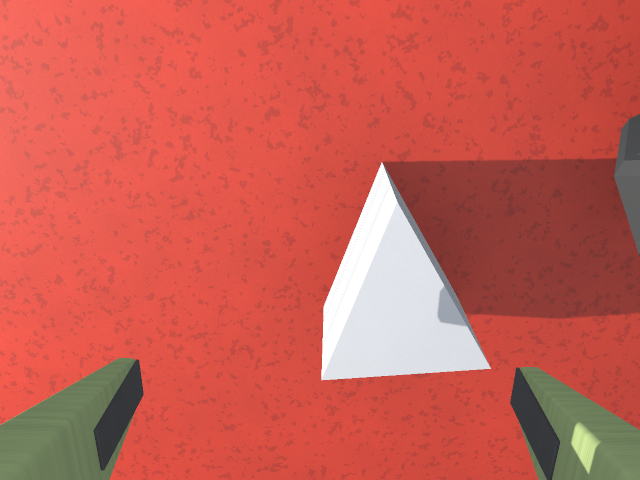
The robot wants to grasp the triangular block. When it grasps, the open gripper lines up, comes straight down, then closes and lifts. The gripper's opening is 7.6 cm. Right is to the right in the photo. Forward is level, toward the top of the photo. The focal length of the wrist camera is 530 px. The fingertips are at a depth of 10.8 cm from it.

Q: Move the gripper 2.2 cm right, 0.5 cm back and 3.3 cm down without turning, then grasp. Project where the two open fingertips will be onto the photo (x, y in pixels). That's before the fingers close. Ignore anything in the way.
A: (268, 318) and (556, 324)

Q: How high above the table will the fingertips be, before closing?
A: 4.6 cm

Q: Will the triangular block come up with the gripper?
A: No.
